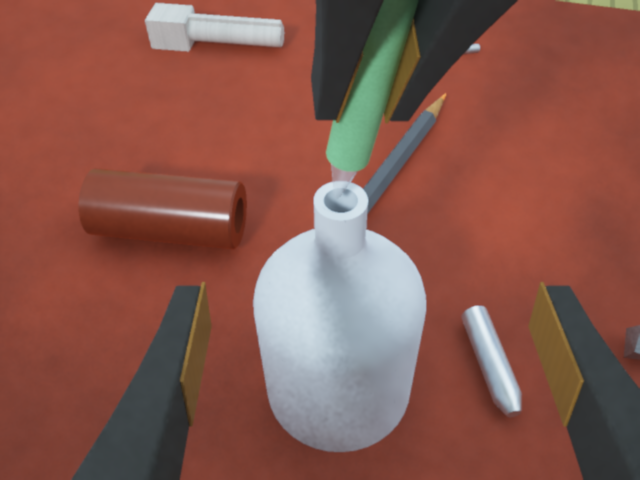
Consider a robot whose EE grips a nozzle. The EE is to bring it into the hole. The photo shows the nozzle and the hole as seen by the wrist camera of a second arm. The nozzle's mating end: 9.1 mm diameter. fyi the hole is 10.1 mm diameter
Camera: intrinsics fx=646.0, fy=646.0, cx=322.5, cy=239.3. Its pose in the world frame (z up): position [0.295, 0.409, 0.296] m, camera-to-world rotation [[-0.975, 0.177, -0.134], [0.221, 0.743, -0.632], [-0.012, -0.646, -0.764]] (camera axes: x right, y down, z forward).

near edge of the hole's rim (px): (340, 213)
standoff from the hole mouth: 2.0 mm
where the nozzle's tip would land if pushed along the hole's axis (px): (336, 201)

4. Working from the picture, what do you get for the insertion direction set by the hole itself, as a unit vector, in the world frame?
[0.00, 0.00, -1.00]
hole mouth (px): (340, 200)
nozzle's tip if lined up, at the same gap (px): (340, 195)
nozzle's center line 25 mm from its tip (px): (353, 135)

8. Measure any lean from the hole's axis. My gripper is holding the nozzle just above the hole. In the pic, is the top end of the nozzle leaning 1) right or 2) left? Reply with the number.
1

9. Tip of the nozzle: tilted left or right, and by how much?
Left by 9°

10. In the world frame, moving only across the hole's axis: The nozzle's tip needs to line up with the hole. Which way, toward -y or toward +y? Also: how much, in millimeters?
0.1 mm -y
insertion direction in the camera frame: [0.01, 0.65, 0.76]
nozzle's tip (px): (336, 196)

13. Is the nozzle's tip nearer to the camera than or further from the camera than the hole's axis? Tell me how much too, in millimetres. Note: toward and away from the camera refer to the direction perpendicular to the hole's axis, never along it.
0.3 mm nearer

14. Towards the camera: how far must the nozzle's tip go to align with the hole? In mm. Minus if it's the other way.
-0.3

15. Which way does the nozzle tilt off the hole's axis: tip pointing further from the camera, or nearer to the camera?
further

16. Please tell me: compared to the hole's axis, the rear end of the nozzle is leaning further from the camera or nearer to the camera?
nearer
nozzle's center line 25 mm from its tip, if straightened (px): (337, 129)
